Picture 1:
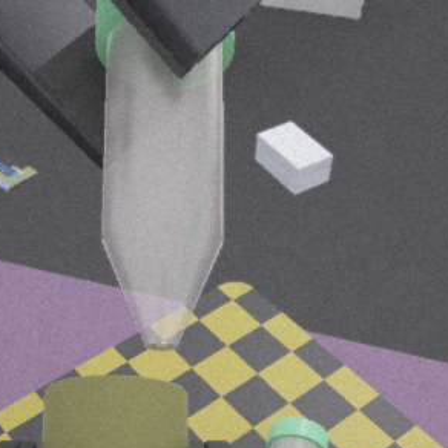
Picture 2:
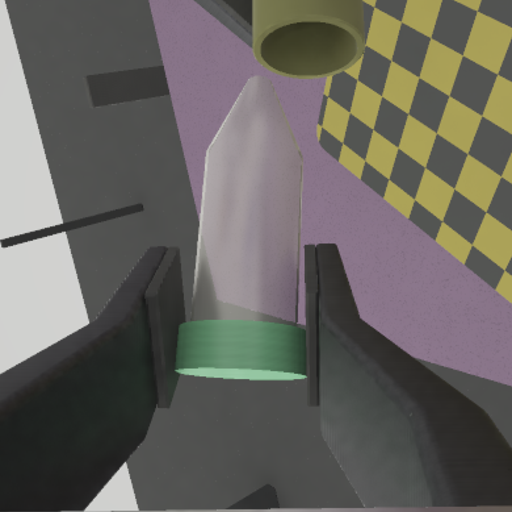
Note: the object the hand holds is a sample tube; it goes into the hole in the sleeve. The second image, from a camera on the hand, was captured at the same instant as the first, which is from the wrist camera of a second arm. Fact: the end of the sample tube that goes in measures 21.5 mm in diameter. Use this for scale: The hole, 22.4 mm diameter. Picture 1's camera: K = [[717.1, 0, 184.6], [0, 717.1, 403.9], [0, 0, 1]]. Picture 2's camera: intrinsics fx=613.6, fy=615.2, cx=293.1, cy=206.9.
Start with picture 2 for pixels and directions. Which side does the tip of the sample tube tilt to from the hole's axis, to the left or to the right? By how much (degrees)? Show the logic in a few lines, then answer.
Tip at [259, 82]
50 mm back along its center line: [246, 295]
If it were straight, that would be at [258, 296]
The difference has a component of 12.6 px to the left
At about 4.86 px/mm, that's 12.6 / 4.86 = 2.6 mm
Its back end leans asin(2.6 / 50) = 3° that way, so its tip points to the right
Final answer: 3° right
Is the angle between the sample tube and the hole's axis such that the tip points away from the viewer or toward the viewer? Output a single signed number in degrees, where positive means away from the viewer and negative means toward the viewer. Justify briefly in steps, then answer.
If it were straight, the sample tube would be seen about 60° from end-on
It's seen about 59° from end-on
Its back end leans 60 - 59 = 1° toward the viewer, so its tip points away from the viewer
Final answer: 1
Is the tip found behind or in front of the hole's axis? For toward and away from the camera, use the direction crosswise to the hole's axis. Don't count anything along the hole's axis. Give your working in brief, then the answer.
Picture 2: tip at [259, 82], hole at [308, 50]
Picture 1: tip at [161, 347], hole at [116, 393]
Let g be the gap along the axis, d the offset away from picture 2's camera, and s the offset to the right in picture 2
s ≈ -11.4 mm
In picture 2 it looks 6.6 mm out along the axis: 0.84 g + 0.54 d + 0.03 s = 6.6
In picture 1 it looks 7.5 mm across the axis (right is positive): 0.93 d - 0.38 s = 7.5
Solving: g = 6.1 mm, d = 3.4 mm
Final answer: behind
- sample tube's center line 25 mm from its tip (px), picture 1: [162, 211]
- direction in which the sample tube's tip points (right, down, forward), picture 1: [-0.01, 0.99, -0.17]
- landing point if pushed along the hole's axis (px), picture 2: [259, 59]
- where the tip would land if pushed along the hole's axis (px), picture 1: [161, 381]
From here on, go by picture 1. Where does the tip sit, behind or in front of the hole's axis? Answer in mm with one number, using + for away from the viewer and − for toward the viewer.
-9.1
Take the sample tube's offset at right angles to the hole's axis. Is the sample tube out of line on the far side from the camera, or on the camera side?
On the camera side, 9.1 mm.
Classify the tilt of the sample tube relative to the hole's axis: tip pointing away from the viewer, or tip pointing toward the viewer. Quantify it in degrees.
3° away
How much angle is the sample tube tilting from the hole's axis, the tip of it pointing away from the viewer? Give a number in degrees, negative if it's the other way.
3
